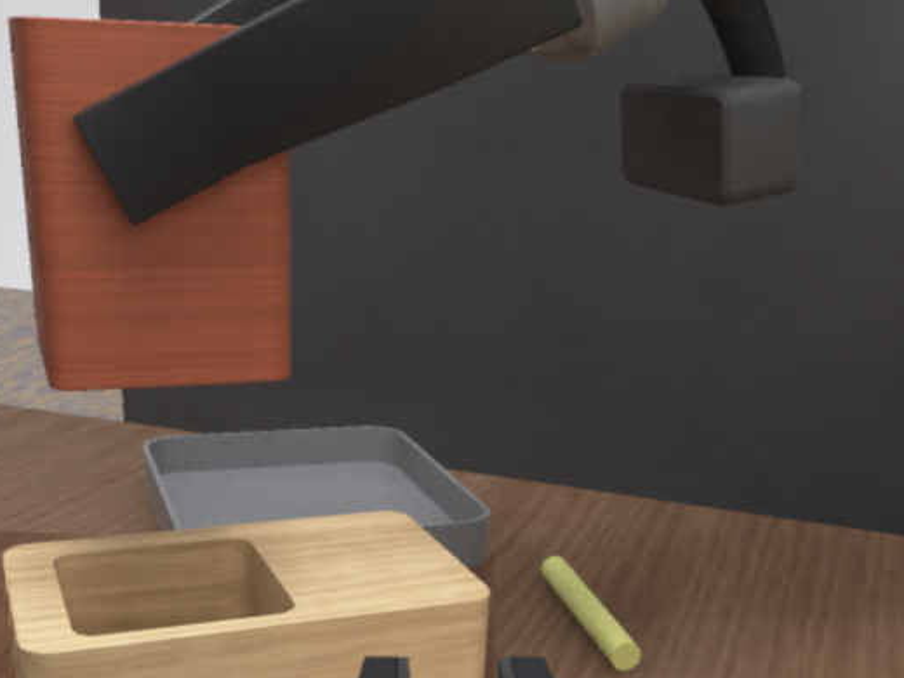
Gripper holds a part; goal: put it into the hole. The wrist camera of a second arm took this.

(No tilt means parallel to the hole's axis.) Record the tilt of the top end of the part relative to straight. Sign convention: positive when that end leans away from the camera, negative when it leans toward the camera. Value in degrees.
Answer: -2°
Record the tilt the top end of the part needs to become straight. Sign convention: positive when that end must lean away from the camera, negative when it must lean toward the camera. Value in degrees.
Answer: 2°
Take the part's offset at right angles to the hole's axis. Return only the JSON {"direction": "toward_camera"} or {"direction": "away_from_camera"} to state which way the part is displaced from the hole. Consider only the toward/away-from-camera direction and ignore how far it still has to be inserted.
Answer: {"direction": "toward_camera"}
